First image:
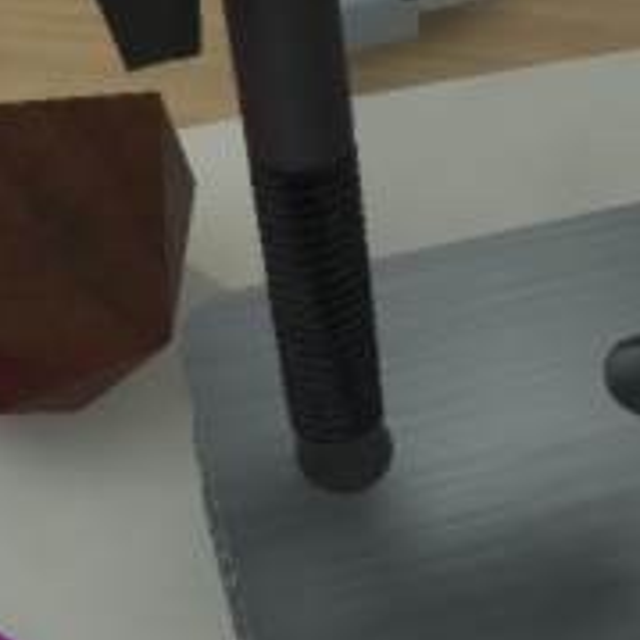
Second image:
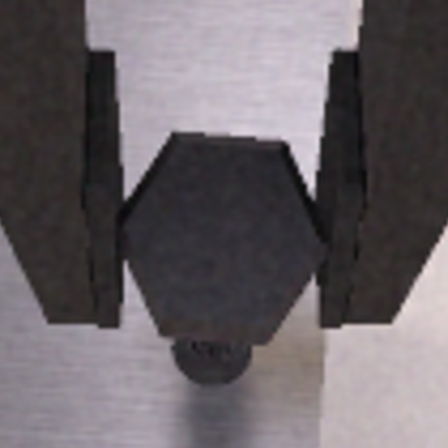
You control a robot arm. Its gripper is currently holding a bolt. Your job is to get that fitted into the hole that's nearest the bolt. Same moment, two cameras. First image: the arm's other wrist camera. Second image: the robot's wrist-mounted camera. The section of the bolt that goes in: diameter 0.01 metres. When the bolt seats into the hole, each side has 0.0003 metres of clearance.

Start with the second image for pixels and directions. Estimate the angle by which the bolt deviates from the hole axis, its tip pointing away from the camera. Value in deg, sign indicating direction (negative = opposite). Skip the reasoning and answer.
+21
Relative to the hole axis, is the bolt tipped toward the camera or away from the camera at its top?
Toward
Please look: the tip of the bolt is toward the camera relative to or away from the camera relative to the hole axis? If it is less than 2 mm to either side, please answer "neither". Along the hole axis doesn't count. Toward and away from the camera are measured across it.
neither
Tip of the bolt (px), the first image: (336, 417)
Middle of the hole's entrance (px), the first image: (343, 448)
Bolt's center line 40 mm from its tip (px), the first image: (291, 75)
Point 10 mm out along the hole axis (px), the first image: (345, 404)
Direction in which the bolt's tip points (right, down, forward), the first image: [0.13, 0.75, 0.65]
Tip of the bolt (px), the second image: (220, 320)
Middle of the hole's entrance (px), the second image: (212, 348)
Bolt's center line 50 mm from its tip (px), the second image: (221, 259)
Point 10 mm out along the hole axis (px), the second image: (213, 312)
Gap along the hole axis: 8 mm
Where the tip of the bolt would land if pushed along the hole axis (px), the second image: (219, 348)
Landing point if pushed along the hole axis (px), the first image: (336, 451)
